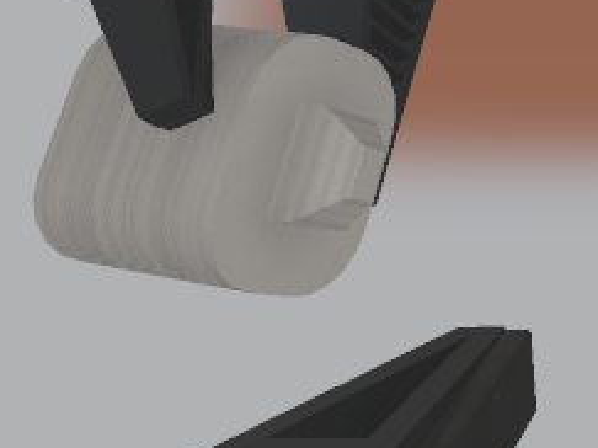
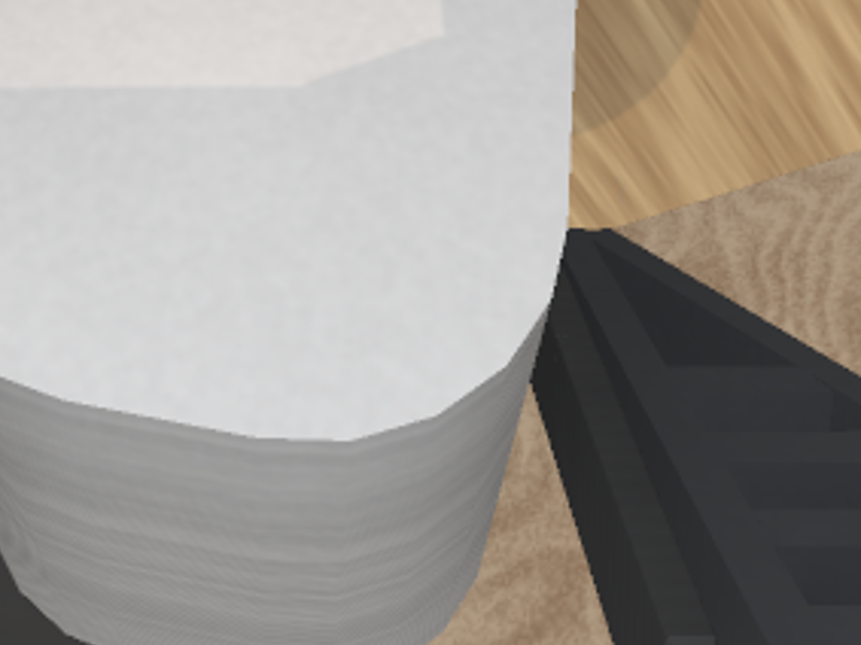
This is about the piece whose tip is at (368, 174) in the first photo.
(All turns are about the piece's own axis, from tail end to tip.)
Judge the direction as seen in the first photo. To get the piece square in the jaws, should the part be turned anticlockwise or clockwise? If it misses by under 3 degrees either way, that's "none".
Clockwise
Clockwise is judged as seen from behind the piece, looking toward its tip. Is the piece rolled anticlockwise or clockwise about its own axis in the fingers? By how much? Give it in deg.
Clockwise, 11 degrees
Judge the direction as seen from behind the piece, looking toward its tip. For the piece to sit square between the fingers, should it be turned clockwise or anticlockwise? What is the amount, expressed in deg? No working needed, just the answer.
Anticlockwise, 11 degrees
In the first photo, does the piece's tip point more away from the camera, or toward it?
Toward
